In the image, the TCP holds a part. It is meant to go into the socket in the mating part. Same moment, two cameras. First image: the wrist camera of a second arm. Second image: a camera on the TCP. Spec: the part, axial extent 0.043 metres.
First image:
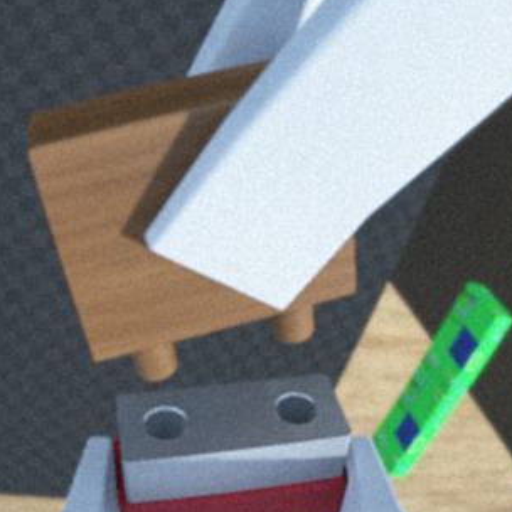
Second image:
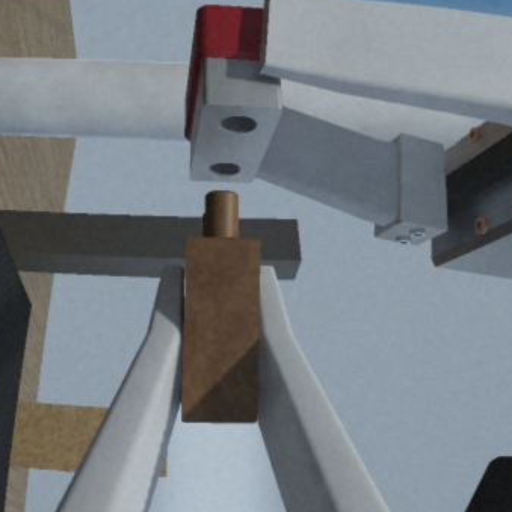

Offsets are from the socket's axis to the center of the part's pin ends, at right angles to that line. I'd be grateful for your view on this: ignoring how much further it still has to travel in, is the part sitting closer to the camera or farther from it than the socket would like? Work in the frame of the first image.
farther

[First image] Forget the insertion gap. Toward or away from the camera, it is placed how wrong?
Too far away from the camera

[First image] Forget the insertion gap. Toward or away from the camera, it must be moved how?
Toward the camera

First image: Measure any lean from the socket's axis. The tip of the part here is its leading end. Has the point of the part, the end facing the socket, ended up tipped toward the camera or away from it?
Away from it

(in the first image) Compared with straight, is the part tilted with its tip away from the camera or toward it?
It's tilted with its tip away from the camera.

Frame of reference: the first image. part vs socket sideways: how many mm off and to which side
2 mm, left

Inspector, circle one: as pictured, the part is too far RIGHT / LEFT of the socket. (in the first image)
Left

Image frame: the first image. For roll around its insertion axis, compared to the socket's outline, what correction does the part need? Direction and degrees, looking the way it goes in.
Clockwise 4°

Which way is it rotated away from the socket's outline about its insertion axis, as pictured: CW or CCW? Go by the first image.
CCW

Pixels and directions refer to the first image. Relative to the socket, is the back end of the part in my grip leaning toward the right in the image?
No
